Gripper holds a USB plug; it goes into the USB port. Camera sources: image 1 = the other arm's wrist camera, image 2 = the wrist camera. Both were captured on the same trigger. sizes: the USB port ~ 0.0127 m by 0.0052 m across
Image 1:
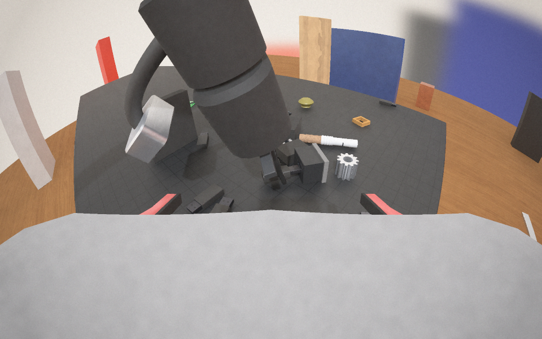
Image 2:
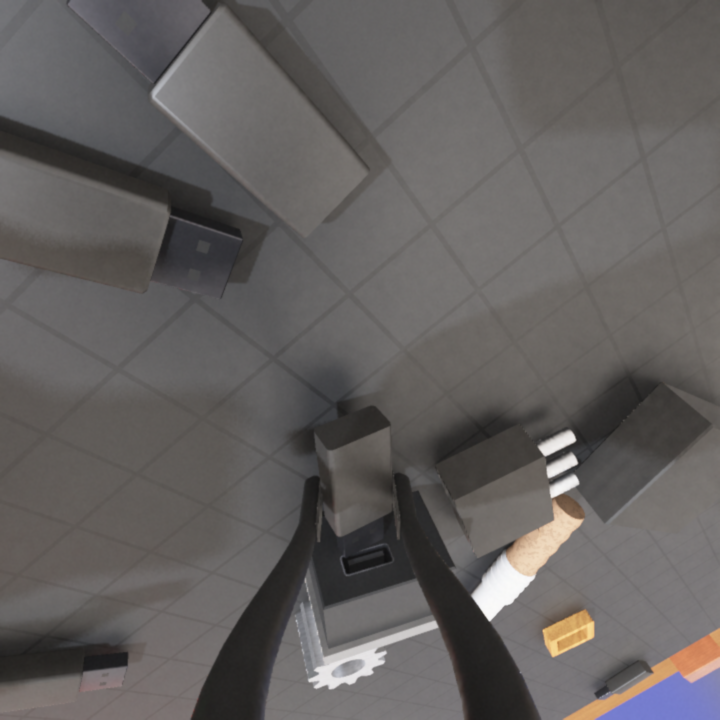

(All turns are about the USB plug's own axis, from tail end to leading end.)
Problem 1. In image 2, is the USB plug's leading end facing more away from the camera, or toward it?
away
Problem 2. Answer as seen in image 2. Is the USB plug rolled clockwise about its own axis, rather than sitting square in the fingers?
no
